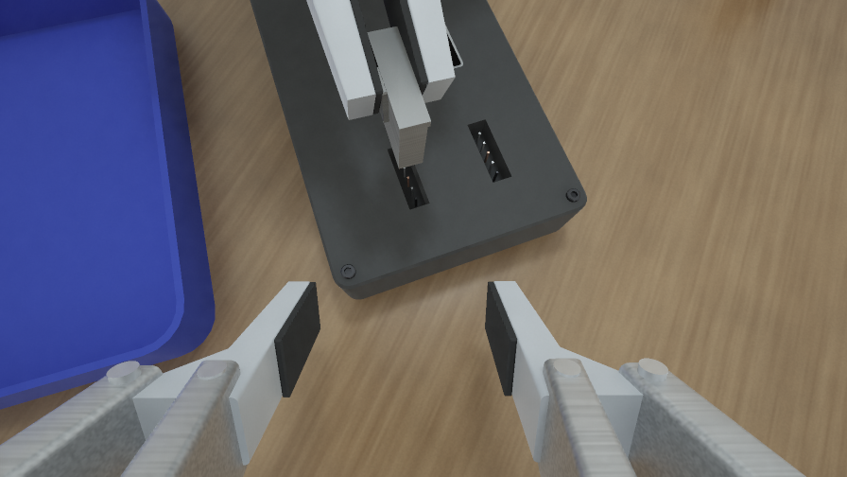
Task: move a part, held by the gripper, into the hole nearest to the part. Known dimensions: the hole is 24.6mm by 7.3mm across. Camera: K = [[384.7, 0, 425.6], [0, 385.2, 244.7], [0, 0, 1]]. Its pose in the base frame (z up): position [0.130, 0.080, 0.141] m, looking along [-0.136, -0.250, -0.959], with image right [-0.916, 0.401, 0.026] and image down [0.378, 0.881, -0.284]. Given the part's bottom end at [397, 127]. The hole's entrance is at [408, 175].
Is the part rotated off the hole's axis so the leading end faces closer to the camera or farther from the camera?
farther
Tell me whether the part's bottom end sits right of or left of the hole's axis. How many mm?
left, 2.2 mm
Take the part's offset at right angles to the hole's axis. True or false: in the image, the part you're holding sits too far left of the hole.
True
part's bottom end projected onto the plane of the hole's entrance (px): [401, 176]
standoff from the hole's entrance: 29.6 mm
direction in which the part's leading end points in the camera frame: [-0.07, 0.25, 0.97]
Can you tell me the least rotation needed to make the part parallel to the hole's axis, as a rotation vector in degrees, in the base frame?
[3, 2, 0]
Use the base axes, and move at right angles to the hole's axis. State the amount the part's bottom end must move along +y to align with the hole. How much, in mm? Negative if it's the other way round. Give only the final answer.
0.6
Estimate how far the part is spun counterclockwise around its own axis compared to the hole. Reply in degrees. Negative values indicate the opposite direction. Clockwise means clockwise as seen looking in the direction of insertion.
-1.9
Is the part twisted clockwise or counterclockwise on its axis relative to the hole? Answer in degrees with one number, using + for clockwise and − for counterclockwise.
1.9
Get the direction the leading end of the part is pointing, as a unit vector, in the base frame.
[0.03, -0.05, -1.00]
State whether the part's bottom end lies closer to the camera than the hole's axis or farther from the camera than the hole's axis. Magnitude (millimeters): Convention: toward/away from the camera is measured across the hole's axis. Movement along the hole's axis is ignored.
closer, 0.2 mm
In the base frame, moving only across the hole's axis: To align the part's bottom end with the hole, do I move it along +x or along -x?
-x
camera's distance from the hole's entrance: 13.7 cm
